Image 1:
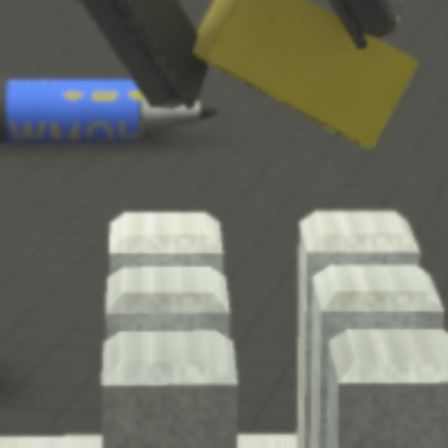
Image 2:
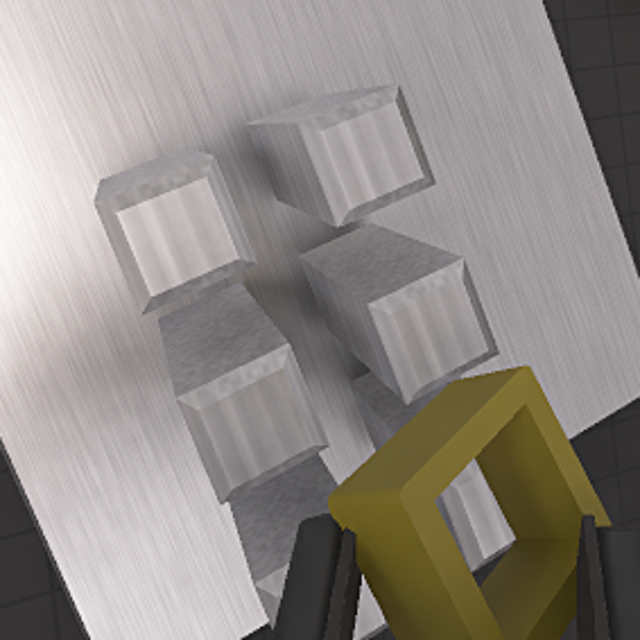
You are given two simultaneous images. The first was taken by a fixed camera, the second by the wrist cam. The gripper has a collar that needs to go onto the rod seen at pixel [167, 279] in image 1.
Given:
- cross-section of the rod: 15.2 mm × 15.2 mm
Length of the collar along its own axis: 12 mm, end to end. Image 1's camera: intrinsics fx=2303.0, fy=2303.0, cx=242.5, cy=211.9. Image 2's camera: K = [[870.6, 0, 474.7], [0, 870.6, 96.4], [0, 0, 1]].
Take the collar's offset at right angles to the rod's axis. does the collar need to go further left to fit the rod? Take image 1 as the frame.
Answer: yes
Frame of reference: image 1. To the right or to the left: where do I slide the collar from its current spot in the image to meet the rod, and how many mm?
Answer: To the left, 13 mm
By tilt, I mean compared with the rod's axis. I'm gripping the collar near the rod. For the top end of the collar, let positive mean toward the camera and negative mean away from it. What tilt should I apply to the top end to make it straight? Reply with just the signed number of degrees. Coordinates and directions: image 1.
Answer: 11.9
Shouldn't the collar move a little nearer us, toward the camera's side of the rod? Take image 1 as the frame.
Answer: No
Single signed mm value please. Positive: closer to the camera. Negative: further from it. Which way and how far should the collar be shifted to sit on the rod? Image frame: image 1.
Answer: -9
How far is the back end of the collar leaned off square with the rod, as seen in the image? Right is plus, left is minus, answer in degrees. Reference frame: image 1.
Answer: 28.1°
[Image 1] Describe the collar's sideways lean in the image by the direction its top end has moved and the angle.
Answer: Right, 28.1°
